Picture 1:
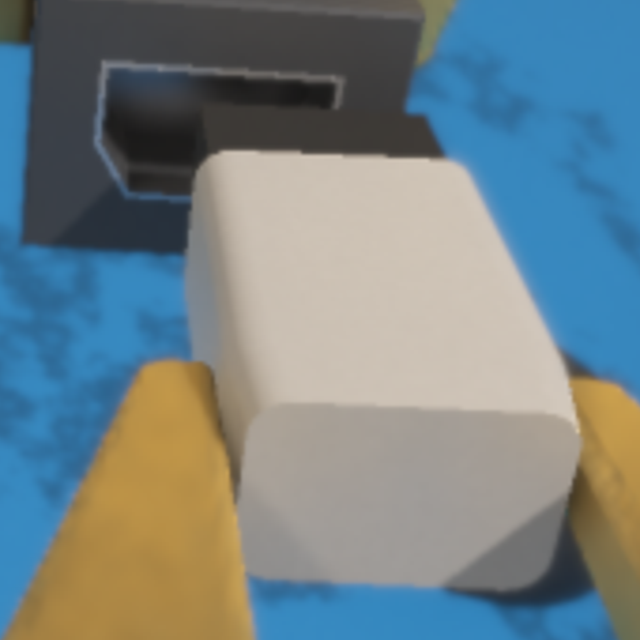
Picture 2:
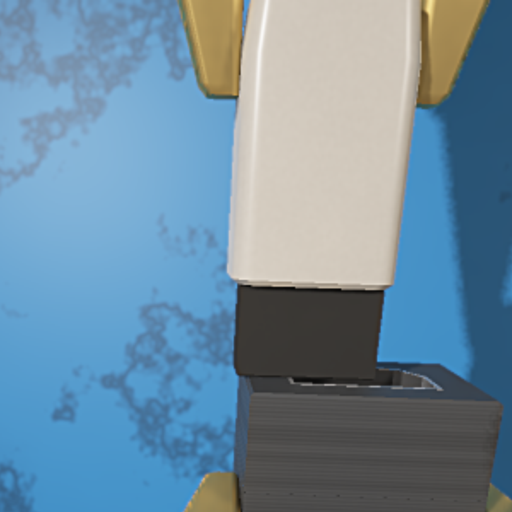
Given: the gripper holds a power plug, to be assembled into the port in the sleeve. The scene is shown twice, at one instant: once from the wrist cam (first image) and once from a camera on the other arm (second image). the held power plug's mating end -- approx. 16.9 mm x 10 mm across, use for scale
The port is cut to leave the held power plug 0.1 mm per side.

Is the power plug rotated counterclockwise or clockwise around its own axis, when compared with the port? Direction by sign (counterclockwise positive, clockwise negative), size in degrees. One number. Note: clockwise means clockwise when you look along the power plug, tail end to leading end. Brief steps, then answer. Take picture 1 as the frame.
Across its leading end, its midline runs from [193, 161] to [414, 171]
Matched to the port, that would run from [193, 159] to [414, 173]
So it's rolled about 1° counterclockwise
Final answer: +1
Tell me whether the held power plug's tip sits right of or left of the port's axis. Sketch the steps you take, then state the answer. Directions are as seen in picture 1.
Leading end at [303, 166], port at [214, 137]
Gap along the axis ≈ 0.2 mm
Pushed straight in, it lands at [303, 165]
Its miss has a component of 80.1 px right
Scale that way ≈ 13.34 px/mm
Offset = 80.1 / 13.34 = 6.0 mm
Final answer: Right
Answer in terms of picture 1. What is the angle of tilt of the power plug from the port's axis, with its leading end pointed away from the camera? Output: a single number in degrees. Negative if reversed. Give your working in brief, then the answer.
Leading end at [303, 166]
30 mm back along its center line: [369, 387]
If it were straight, that would be at [369, 387]
The difference has a component of 0.0 px away from the camera
At about 13.73 px/mm, that's 0.0 / 13.73 = 0.0 mm
Its tail end leans asin(0.0 / 30) = 0° that way
Final answer: 0
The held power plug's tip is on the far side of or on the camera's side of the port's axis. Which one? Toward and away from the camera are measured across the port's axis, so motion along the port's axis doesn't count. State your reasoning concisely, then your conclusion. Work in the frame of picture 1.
Picture 1: leading end at [303, 166], port at [214, 137]
Picture 2: leading end at [298, 369], port at [357, 376]
Let g be the gap along the axis, d the offset away from picture 1's camera, and s the offset to the right in picture 1
s ≈ 6.0 mm
In picture 1 it looks 3.5 mm out along the axis: 0.43 g + 0.9 d - 0.05 s = 3.5
In picture 2 it looks 0.2 mm out along the axis: 0.98 g + 0.17 d - 0.11 s = 0.2
Solving: g = 0.2 mm, d = 4.1 mm
Final answer: Far side
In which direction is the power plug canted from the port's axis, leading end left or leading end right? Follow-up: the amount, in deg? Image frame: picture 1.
0°
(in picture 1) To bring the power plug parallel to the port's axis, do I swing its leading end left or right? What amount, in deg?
0°
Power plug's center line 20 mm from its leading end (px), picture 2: [312, 204]
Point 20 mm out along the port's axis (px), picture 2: [375, 208]
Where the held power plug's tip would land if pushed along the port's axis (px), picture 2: [298, 371]
